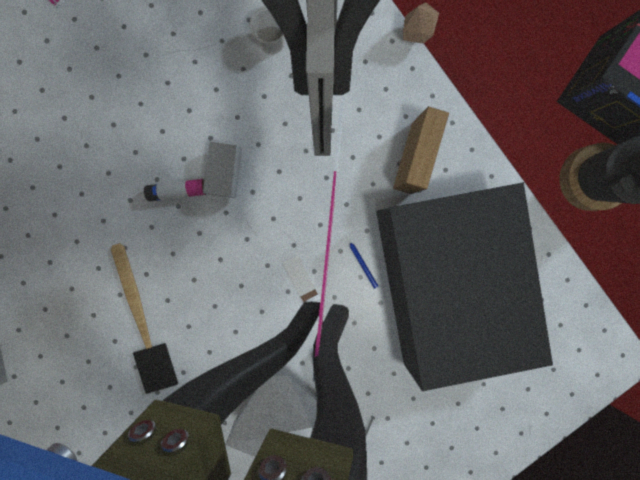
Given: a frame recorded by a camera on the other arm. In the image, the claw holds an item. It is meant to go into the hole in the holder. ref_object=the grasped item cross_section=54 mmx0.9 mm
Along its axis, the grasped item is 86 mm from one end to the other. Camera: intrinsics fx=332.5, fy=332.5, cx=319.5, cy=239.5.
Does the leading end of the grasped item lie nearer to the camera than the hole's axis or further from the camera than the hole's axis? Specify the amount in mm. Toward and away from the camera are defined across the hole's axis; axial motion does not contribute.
further, 8.5 mm
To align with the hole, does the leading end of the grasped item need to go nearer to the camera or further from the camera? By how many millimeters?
nearer, 8.5 mm
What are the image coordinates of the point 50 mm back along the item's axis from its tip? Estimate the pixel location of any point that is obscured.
(327,261)
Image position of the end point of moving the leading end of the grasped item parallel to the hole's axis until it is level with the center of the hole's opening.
(339,134)
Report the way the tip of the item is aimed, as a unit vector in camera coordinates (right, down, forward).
[0.10, -0.99, 0.14]
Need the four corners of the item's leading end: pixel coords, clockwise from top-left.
(341,98), (344,99), (339,159), (337,159)
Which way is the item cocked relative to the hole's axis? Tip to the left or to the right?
right
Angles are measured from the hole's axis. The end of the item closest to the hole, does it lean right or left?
It leans right.
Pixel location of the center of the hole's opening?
(321,124)
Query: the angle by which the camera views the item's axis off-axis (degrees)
64.5°
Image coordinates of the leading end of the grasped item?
(339,135)
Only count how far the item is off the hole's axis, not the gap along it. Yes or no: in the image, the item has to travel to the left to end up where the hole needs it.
Yes
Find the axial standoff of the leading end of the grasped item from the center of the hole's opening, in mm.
0.2 mm
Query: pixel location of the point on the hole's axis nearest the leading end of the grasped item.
(321,124)
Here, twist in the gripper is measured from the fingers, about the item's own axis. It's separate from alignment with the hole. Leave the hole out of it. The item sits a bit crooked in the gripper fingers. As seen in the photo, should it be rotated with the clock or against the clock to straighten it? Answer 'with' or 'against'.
against
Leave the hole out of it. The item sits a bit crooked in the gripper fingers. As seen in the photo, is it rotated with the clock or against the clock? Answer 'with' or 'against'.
with
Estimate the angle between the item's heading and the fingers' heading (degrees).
60.4°
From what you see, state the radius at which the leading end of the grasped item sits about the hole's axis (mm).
11.0 mm
